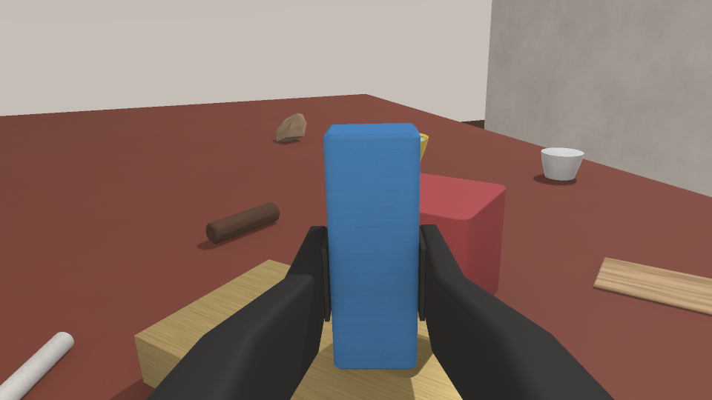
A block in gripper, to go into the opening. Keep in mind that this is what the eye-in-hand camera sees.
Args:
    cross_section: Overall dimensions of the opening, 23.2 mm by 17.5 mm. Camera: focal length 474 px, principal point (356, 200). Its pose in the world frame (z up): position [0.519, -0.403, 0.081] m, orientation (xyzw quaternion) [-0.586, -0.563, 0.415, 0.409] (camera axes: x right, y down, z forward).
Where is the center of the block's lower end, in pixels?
(375, 352)

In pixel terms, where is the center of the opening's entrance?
(386, 346)

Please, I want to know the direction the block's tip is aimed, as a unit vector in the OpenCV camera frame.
[0.03, 0.95, 0.31]

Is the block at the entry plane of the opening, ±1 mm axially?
yes

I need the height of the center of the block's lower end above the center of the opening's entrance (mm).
0.2 mm

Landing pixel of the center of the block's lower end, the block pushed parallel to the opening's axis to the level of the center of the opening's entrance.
(375, 353)

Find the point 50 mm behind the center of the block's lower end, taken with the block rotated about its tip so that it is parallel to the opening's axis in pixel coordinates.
(372, 172)

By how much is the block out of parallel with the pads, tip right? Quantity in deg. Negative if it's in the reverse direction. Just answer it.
0

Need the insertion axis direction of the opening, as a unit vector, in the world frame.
[0.00, 0.00, -1.00]

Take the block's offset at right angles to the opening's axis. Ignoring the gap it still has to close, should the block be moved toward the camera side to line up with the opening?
No

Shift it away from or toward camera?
Away

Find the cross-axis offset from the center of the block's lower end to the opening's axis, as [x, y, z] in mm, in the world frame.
[-3.0, 3.4, 0.0]

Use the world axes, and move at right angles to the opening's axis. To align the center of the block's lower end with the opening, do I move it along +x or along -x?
-x

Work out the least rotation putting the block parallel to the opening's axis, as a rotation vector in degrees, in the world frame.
[0, 1, 0]

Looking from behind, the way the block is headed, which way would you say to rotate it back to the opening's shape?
Clockwise.

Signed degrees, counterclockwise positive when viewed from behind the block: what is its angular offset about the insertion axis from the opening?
+31

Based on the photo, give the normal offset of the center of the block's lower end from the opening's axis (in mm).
4.5 mm
